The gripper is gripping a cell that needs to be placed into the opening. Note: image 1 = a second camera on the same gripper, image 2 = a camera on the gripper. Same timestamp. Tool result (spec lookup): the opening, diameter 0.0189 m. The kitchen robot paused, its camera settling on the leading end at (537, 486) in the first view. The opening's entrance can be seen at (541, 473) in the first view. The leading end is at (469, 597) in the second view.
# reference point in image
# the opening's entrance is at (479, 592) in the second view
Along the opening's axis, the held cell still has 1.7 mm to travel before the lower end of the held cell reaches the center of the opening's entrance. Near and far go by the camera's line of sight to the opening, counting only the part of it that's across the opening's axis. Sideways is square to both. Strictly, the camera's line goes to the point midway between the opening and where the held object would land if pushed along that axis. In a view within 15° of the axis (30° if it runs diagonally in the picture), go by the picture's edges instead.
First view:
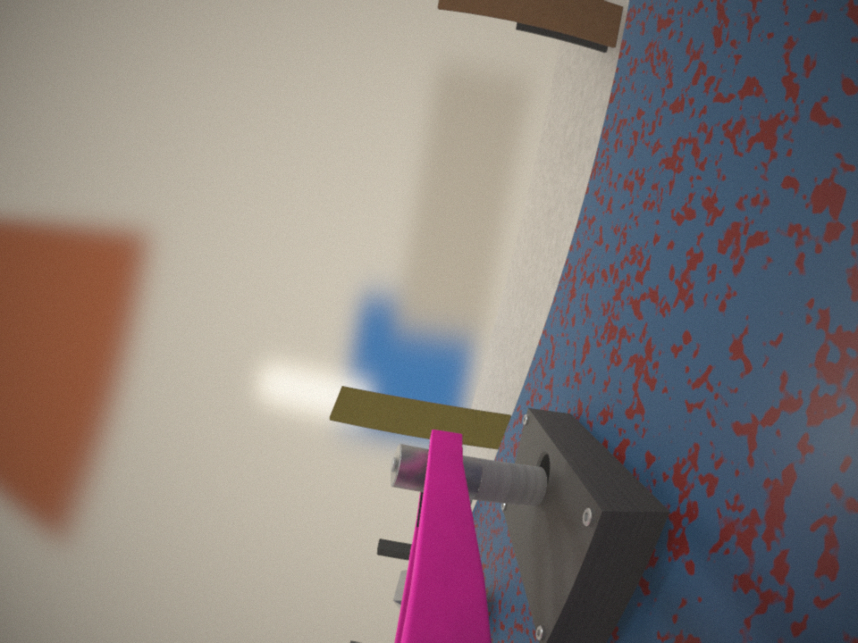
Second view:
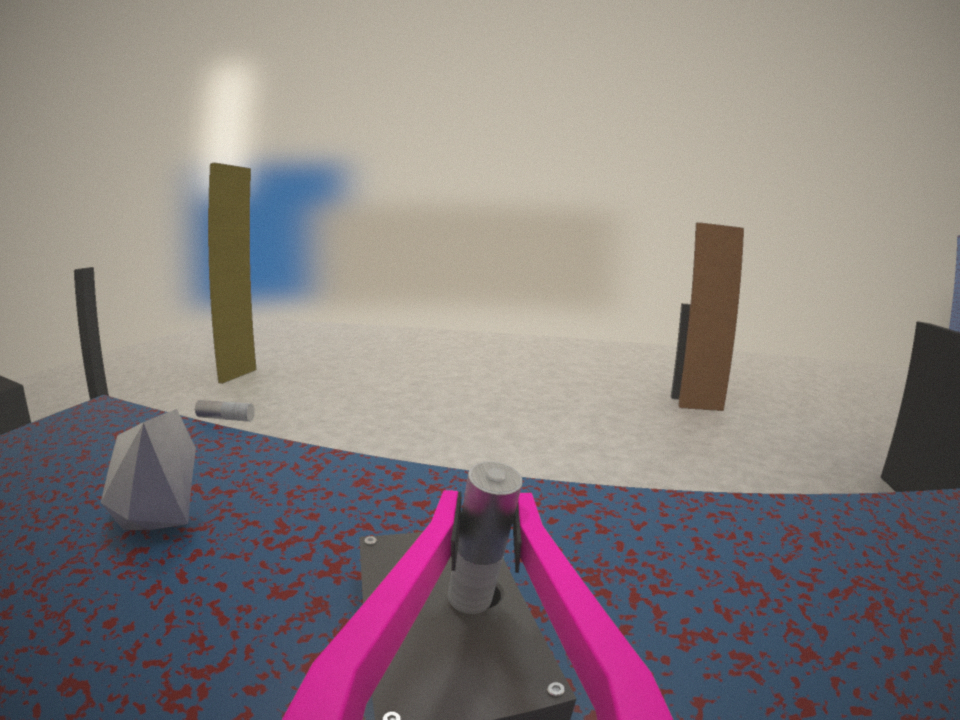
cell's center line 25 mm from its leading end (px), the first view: (486, 480)
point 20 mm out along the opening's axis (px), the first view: (499, 469)
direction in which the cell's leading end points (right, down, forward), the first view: [0.95, 0.25, 0.17]
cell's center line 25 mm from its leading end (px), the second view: (478, 558)
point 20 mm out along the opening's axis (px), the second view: (479, 557)
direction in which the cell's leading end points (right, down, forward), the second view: [-0.16, 0.92, 0.36]
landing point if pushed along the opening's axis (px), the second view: (469, 600)
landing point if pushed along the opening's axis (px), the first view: (540, 487)
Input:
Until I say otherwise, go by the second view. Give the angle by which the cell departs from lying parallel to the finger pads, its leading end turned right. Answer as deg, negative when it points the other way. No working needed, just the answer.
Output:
-7.7
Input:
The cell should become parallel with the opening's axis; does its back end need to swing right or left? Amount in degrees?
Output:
7.4° left
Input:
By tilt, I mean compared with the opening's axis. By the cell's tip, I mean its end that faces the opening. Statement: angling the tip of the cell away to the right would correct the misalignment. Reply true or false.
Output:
true
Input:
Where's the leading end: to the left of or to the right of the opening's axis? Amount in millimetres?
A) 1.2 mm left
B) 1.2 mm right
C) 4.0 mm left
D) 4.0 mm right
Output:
C
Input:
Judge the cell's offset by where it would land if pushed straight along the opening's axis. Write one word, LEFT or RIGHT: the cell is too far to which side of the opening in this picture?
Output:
LEFT
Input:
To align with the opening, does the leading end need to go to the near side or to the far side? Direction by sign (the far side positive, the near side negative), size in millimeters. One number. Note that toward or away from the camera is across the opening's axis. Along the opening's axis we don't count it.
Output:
4.9
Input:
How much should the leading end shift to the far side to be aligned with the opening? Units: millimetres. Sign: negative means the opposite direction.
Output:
4.9
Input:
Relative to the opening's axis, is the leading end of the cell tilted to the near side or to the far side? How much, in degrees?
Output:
7.7° to the far side
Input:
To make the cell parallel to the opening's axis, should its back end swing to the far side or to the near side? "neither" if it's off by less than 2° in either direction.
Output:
far side
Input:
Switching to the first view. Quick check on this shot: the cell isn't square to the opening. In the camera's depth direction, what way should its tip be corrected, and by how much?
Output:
Toward the camera, 10.7°
